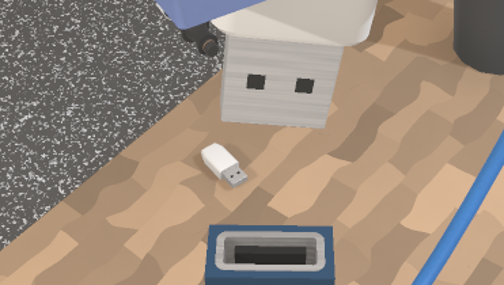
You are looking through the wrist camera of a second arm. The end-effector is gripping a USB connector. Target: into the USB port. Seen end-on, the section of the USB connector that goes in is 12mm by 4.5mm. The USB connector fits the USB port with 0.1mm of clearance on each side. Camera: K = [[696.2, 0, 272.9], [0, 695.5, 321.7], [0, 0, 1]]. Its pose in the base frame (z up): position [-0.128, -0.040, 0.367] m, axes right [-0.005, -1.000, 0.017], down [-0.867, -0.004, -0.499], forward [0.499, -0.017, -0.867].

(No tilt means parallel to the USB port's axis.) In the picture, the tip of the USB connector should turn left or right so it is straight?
right
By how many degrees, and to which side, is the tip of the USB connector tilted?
7.6° to the left
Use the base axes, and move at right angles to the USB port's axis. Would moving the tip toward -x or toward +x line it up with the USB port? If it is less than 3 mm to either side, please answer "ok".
-x
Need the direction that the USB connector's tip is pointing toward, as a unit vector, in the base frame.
[-0.10, 0.12, -0.99]
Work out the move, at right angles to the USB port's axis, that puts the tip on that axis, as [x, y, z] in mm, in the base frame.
[-5.2, 0.2, 0.5]
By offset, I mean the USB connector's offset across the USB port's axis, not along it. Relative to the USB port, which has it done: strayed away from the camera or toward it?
away
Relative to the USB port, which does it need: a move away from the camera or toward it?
toward
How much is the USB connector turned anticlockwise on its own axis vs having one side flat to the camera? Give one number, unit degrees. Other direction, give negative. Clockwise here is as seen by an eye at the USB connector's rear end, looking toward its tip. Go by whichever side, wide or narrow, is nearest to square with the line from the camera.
9.1
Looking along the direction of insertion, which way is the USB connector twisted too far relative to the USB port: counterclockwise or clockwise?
counterclockwise
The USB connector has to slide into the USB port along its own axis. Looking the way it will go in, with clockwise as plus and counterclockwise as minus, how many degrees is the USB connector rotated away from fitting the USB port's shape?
-4.1°
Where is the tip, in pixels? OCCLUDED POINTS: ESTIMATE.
(272, 114)
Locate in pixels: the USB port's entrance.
(270, 250)
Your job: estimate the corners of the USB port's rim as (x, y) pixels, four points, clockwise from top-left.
(224, 236), (316, 238), (317, 265), (222, 264)
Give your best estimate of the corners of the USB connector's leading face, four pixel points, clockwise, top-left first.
(220, 97), (320, 105), (324, 130), (220, 122)
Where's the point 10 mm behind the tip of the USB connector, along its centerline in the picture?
(284, 35)
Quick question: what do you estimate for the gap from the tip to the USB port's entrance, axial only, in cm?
1.78 cm
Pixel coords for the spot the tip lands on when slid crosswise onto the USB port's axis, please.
(270, 143)
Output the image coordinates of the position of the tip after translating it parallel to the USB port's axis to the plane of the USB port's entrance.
(271, 222)
